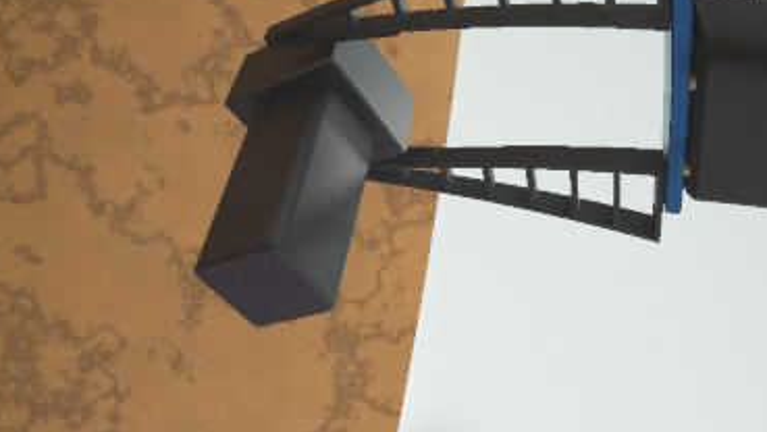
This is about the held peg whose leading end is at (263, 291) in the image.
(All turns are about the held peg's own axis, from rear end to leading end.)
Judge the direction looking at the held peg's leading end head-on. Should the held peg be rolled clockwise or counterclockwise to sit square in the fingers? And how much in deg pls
Clockwise, 17°
